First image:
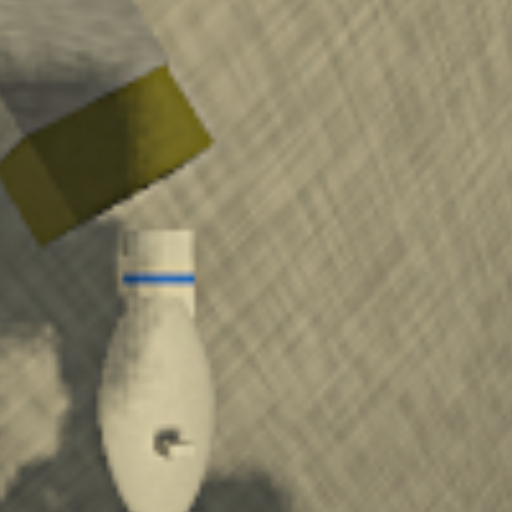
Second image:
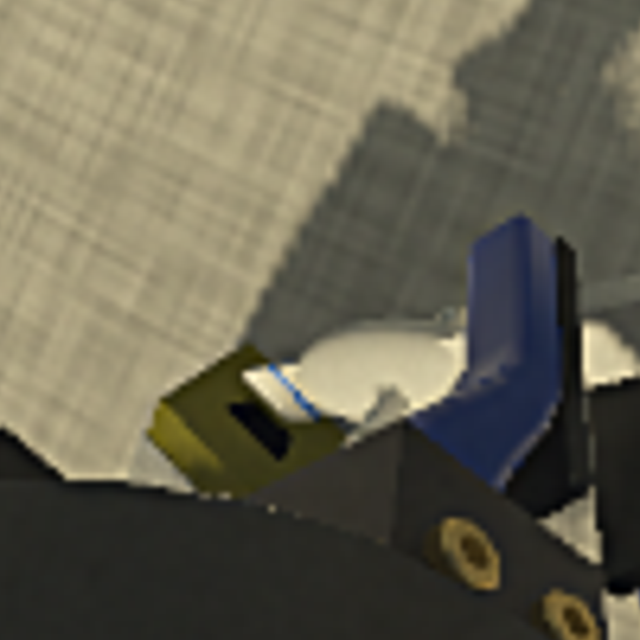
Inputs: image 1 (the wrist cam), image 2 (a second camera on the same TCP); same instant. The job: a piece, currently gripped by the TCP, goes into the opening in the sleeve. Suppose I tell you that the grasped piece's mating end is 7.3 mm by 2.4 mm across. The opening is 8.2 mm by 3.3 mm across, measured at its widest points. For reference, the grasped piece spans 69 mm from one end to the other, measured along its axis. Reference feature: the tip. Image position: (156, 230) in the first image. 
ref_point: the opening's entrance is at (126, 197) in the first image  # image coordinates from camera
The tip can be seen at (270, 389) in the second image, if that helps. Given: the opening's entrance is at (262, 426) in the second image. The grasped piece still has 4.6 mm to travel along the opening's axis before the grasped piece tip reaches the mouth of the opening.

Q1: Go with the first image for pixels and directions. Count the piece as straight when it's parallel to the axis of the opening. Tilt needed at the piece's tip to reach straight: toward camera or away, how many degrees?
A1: Toward, 7°

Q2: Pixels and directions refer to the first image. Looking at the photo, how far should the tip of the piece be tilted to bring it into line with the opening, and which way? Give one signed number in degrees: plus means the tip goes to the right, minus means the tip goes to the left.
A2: -30°

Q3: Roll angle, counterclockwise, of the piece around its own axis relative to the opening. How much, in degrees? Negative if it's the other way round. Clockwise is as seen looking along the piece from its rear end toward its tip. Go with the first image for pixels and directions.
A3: +13

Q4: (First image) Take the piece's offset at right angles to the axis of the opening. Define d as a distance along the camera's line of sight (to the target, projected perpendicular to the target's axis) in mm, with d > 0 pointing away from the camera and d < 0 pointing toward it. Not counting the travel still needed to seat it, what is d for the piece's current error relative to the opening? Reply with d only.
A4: 2

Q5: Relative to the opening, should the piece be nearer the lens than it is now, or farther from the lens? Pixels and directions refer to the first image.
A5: Nearer
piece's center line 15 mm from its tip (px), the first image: (158, 371)
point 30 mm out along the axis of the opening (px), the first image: (276, 437)
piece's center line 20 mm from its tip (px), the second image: (399, 371)
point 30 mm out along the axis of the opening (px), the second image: (324, 292)
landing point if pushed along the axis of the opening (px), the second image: (262, 408)
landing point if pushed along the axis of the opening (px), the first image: (134, 193)
